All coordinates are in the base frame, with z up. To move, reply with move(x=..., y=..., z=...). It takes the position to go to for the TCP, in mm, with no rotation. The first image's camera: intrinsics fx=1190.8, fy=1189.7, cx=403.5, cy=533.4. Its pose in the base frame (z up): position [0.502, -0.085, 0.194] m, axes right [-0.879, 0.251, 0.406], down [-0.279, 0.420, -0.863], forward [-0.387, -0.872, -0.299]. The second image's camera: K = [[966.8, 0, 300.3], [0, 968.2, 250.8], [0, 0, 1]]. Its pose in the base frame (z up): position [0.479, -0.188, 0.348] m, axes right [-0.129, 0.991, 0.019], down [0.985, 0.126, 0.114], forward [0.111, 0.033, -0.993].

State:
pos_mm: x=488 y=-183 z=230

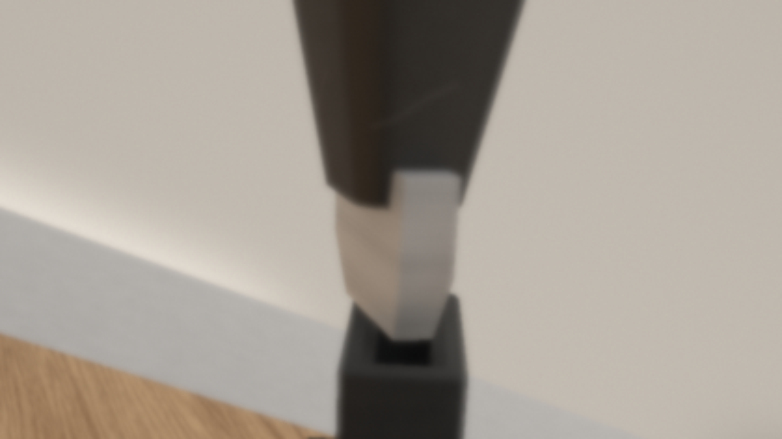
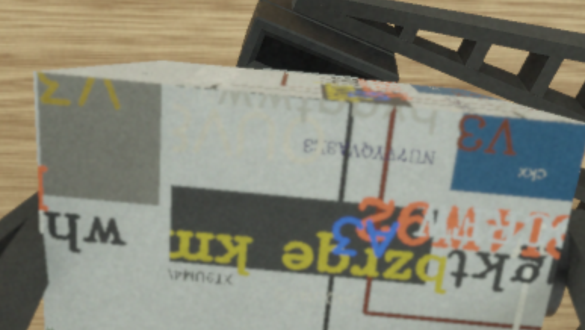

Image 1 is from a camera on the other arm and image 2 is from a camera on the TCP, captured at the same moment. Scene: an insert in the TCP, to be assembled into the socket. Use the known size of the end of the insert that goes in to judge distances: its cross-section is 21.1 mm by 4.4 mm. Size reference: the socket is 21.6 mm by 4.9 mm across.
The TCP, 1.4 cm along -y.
move(x=488, y=-197, z=230)
